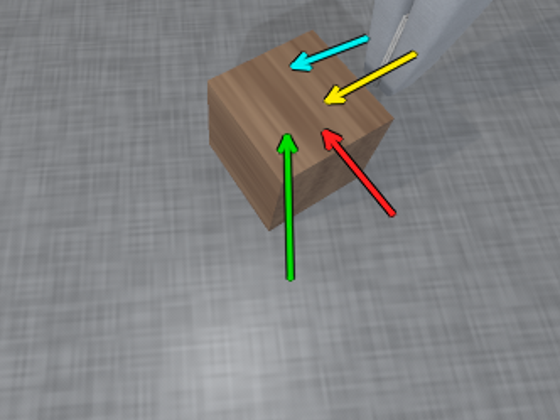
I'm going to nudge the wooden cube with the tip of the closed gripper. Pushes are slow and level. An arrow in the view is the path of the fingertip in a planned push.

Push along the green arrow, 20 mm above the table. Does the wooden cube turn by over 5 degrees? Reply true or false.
true
